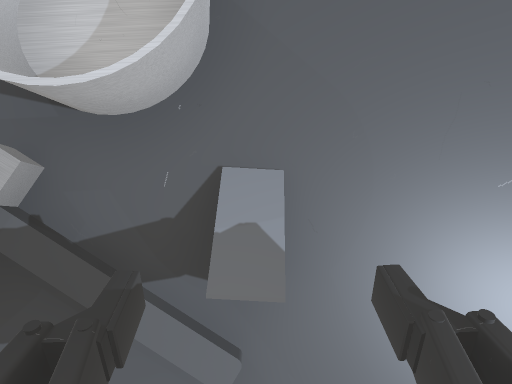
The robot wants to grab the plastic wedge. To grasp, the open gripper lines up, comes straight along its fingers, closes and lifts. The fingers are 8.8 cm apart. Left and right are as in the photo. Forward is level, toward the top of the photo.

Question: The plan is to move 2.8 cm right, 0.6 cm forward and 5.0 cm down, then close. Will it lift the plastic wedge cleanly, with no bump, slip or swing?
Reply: No

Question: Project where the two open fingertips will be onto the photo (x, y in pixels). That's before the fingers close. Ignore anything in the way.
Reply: [226, 258] and [392, 254]

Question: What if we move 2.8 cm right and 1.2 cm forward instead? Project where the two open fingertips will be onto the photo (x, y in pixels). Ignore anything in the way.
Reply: [217, 256] and [444, 252]

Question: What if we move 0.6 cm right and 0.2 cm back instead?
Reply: [158, 294] and [388, 289]
